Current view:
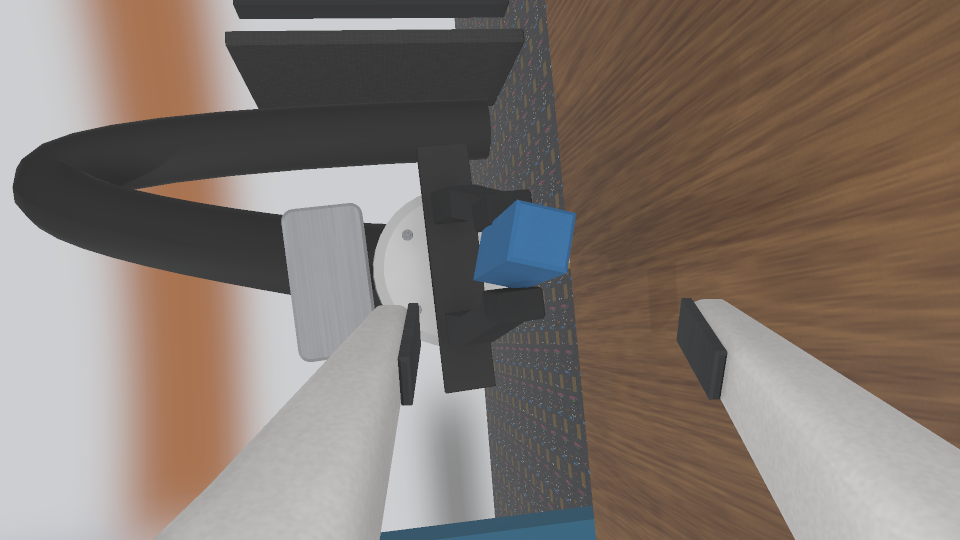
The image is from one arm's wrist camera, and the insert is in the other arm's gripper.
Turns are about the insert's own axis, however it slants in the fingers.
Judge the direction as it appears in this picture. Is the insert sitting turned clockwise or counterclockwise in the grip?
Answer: Clockwise
